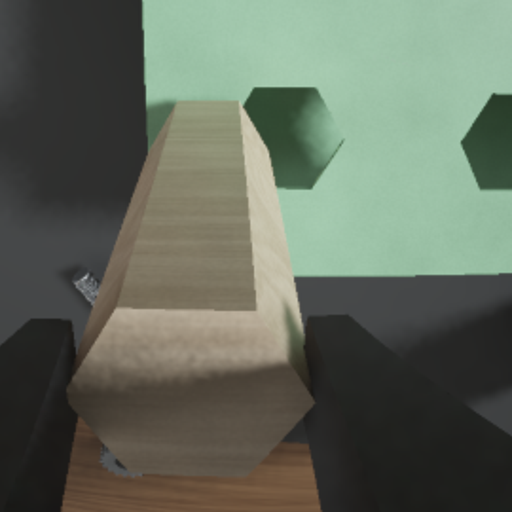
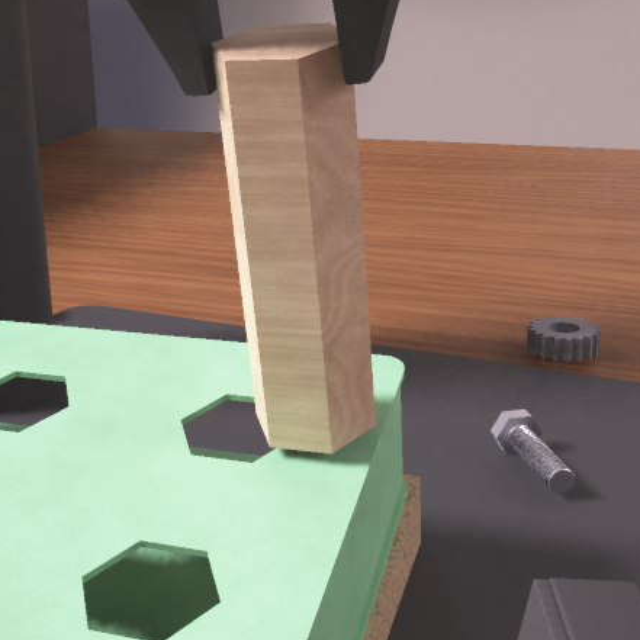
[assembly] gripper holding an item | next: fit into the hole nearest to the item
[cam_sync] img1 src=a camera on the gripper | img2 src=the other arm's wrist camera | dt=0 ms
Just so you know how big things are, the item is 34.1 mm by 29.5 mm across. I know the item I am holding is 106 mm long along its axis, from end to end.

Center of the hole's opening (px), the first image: x=284, y=139
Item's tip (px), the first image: x=208, y=151
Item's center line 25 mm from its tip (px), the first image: x=206, y=182
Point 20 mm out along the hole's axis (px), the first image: x=289, y=162
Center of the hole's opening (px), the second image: x=238, y=426
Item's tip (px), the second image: x=314, y=419
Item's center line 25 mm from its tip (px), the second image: x=307, y=341
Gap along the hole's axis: 0.37 cm
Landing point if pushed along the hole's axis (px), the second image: x=315, y=430
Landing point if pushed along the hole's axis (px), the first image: x=209, y=147
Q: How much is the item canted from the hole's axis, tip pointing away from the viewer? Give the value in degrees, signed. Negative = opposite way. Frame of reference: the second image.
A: -0.4
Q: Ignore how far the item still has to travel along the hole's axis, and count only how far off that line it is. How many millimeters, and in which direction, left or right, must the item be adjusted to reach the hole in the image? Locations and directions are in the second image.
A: 21.3 mm, left
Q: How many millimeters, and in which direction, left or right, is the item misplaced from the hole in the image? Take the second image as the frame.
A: 21.3 mm, right
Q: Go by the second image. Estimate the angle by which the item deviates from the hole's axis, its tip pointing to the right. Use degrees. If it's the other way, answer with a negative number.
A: 1.1
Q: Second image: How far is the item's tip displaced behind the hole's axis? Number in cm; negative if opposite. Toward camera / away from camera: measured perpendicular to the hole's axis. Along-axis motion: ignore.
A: -0.48
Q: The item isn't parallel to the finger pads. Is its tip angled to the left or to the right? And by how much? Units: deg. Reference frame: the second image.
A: 3.5° left
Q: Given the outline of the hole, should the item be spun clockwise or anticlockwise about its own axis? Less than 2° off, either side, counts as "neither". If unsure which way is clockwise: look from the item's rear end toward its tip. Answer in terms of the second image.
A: neither
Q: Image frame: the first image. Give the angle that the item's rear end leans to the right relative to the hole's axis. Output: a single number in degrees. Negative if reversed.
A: 1.2
